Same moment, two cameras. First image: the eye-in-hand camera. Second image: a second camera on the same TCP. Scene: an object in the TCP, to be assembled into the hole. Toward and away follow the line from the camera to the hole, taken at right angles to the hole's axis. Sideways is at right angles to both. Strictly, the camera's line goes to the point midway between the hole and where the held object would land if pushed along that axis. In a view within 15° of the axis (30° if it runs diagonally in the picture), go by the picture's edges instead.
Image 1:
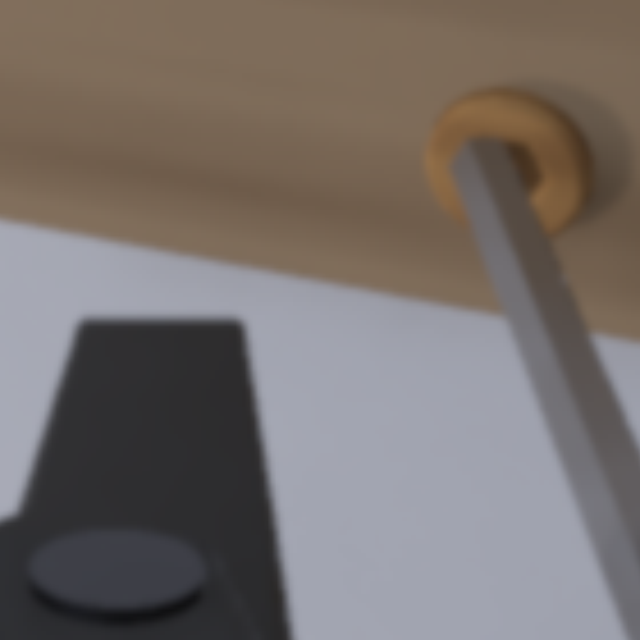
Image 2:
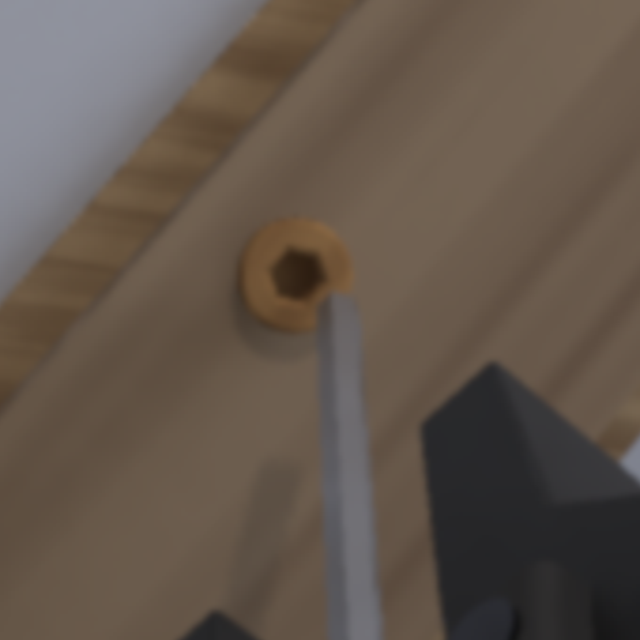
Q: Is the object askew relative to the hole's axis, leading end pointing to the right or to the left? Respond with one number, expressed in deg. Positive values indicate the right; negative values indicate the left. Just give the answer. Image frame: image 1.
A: -16

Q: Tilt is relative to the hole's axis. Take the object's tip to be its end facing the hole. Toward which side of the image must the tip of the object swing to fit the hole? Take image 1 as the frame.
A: Right

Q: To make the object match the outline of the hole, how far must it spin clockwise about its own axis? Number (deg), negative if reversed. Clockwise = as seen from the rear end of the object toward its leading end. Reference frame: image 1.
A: -1

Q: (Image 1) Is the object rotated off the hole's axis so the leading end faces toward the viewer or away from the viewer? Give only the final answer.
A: away

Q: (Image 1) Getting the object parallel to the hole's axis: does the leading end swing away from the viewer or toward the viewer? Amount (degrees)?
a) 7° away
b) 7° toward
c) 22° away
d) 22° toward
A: d

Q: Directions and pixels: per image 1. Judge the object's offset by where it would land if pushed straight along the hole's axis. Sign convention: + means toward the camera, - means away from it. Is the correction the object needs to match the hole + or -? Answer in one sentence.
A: The correction is -.

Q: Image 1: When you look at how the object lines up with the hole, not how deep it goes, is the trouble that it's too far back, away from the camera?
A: No
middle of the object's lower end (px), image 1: [481, 164]
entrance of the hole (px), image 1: [504, 175]
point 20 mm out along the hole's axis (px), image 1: [374, 404]
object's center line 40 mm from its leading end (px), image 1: [631, 530]
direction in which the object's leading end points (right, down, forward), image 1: [-0.02, -0.42, 0.91]
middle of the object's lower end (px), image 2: [337, 309]
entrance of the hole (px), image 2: [296, 276]
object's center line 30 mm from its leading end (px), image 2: [351, 564]
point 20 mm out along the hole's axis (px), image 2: [334, 291]
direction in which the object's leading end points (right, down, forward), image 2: [-0.08, -0.40, 0.91]
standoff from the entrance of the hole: 4.3 mm
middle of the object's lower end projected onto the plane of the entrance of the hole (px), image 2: [329, 305]
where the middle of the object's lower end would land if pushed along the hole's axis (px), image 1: [508, 119]
